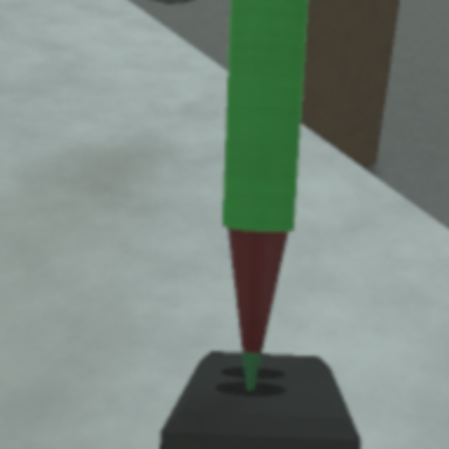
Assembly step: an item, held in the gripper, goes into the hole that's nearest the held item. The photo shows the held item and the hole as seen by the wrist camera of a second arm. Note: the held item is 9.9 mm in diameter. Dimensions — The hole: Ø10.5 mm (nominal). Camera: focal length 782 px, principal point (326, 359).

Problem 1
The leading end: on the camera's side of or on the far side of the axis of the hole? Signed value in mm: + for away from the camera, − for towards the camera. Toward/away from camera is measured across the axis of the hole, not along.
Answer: -1.6
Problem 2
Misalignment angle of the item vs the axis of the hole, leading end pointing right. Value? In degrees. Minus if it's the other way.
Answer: 0
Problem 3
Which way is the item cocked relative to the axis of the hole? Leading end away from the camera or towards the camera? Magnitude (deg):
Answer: Away, 5°
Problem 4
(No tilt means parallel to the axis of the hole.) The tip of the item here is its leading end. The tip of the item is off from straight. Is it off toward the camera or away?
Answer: away
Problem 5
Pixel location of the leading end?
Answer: (250, 389)
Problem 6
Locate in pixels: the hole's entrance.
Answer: (251, 388)
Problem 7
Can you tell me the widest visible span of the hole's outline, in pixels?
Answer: 72 px
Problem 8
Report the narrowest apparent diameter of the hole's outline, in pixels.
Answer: 14 px
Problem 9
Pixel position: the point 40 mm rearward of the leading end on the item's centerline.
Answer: (264, 97)
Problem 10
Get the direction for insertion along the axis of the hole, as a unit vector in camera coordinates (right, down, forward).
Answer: [-0.06, 0.99, 0.16]
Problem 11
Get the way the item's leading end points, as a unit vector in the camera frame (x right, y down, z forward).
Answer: [-0.07, 0.97, 0.24]
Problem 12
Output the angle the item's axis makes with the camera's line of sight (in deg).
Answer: 73°
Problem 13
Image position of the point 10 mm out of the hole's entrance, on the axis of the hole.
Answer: (254, 320)
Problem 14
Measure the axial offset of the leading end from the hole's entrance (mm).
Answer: 0.2 mm
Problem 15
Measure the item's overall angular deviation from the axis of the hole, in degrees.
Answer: 5°
